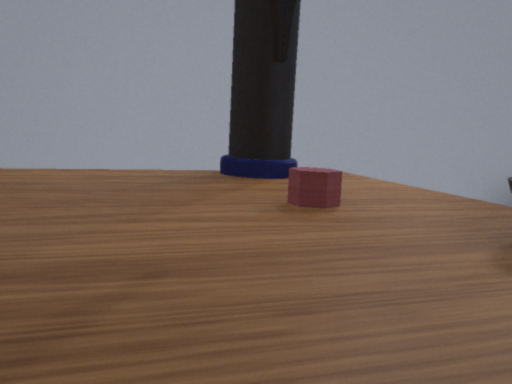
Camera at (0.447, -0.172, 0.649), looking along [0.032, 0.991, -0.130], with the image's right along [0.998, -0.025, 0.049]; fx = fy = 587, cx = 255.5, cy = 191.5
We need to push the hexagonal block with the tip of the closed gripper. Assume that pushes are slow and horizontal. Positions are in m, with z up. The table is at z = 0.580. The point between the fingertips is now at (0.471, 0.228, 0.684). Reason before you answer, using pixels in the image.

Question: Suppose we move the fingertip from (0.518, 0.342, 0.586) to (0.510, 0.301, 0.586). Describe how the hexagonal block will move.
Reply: Center of mass: (314, 187)
Path: (318, 188) to (315, 194)
The line of the push goes through the center of mass.
That leaves almost no lever to turn it.
Answer: It slides along with almost no turn.
